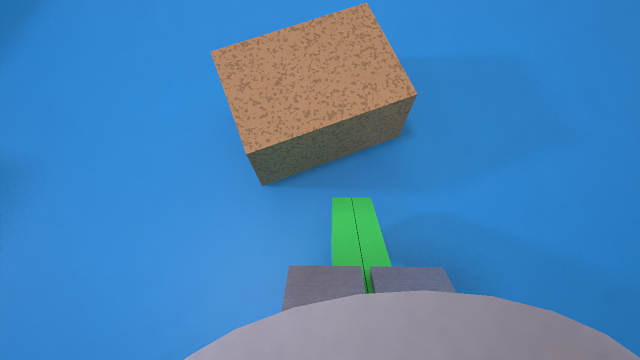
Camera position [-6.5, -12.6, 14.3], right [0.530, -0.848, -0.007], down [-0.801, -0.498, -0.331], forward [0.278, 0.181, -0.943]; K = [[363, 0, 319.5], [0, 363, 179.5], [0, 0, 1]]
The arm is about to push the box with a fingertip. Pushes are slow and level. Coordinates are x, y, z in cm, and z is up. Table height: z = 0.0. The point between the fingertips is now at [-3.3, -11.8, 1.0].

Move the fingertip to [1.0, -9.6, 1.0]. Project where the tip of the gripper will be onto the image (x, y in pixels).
[358, 106]

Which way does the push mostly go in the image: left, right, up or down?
up

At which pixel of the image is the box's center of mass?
[312, 97]

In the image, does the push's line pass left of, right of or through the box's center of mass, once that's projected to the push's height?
Right of it

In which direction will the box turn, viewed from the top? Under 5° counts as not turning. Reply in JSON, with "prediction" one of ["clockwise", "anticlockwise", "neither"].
{"prediction": "anticlockwise"}

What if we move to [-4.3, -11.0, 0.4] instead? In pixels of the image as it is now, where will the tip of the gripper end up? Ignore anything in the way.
[318, 231]
